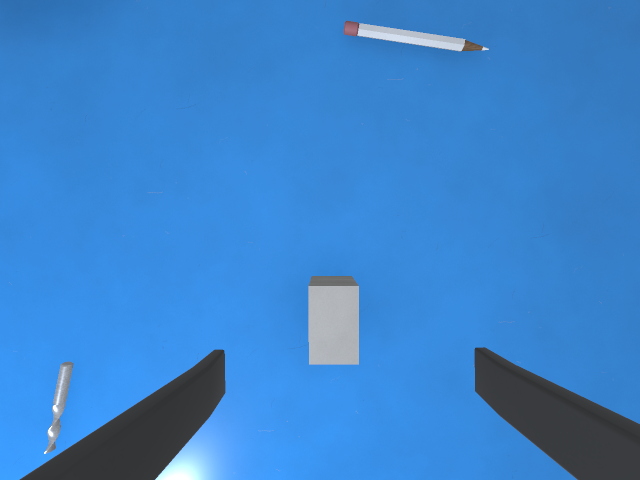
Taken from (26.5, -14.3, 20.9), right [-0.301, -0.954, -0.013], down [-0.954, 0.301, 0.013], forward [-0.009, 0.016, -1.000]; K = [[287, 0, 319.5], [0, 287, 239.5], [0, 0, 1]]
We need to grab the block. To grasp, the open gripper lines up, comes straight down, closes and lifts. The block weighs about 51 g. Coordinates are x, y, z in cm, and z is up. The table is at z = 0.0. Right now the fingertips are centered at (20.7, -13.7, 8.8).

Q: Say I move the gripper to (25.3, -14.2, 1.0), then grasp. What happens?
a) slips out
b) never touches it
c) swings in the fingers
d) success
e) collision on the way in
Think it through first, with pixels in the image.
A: Open fingertips: (251, 254) and (402, 252)
Their height above the table: 1.0 cm
Way in: clear.
Between the pads: nothing. They close 0.7 cm to the side of it.
Answer: b
